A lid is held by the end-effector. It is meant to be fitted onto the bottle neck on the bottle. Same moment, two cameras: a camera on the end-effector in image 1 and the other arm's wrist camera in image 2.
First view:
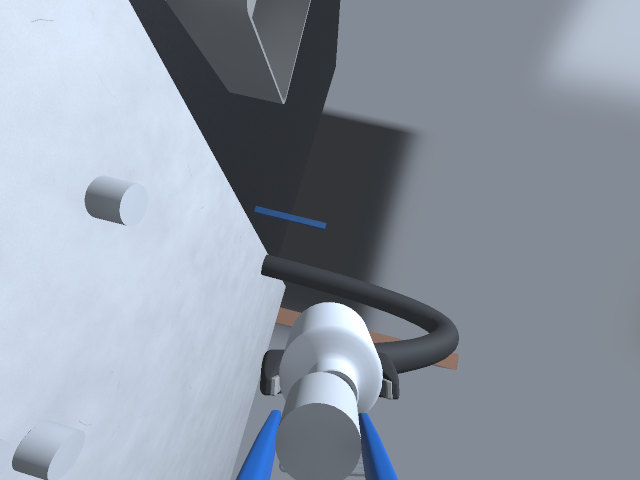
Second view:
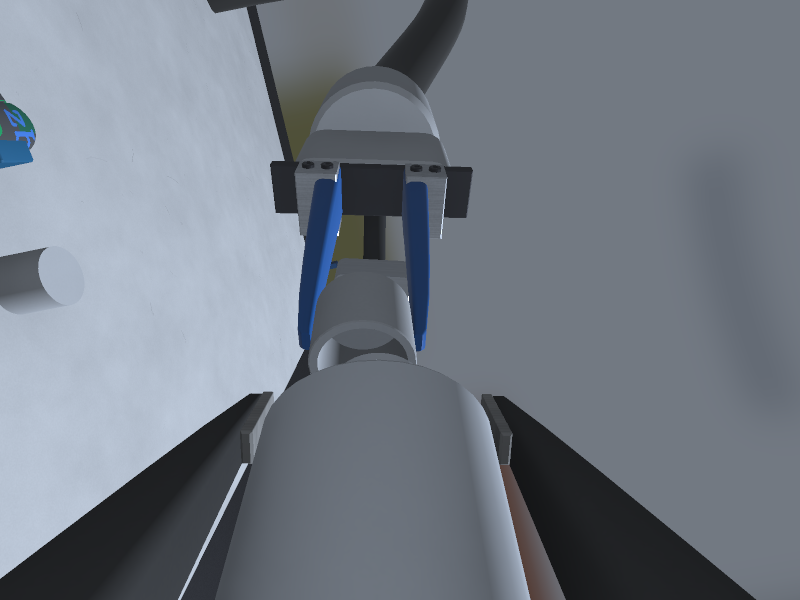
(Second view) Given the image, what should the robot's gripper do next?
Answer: Tilt the lid's rear end 2° right, pivoting on its leading end. Shift the lid 4 mm right. Then guide it straight on.
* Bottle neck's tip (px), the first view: (331, 396)
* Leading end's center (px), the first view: (321, 406)
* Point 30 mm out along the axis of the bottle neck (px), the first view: (333, 444)
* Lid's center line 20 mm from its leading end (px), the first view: (318, 439)
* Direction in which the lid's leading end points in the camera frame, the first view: [0.05, -0.04, 1.00]
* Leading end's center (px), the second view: (362, 364)
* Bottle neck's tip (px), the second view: (378, 386)
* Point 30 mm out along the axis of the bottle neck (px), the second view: (380, 313)
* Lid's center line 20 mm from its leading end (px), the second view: (363, 317)
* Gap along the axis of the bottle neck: 7 mm
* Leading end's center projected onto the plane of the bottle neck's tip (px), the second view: (361, 385)
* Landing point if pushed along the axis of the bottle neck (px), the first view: (321, 396)

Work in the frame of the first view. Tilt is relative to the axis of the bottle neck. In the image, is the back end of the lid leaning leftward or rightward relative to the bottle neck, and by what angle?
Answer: Leftward, 2°
